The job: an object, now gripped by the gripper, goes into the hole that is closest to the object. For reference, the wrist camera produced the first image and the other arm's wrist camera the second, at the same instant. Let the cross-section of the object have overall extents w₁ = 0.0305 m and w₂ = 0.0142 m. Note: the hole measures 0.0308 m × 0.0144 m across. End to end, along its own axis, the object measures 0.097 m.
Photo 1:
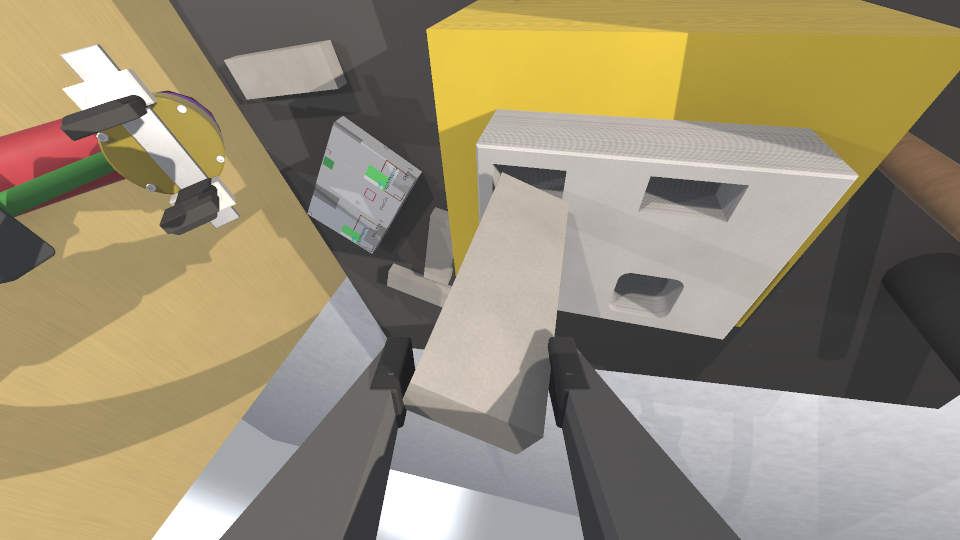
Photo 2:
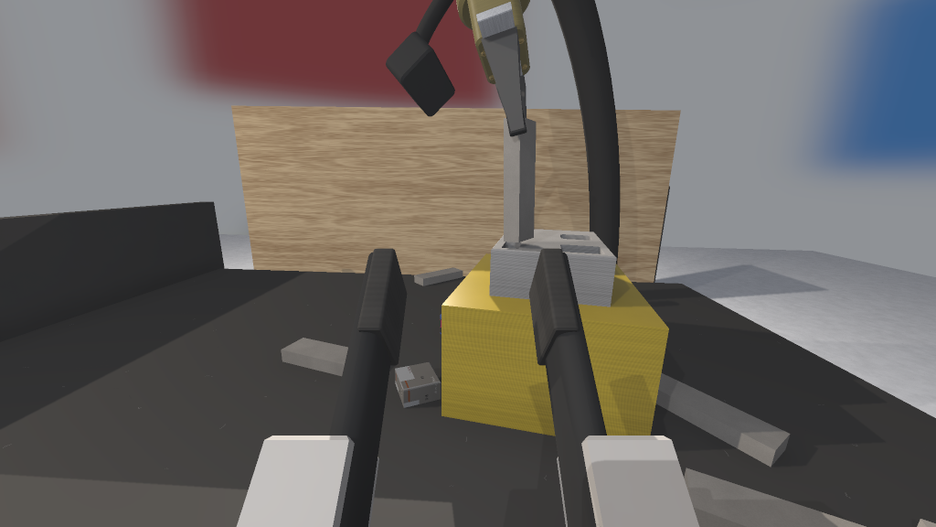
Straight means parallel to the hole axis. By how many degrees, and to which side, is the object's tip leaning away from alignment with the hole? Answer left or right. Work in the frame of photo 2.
3 degrees, right
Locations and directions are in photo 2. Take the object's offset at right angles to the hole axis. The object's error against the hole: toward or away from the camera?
Away
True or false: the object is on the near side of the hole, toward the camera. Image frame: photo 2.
False
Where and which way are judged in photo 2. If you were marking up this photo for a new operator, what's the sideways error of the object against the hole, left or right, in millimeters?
Right, 5.9 mm
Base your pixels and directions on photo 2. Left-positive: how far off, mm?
-5.9 mm
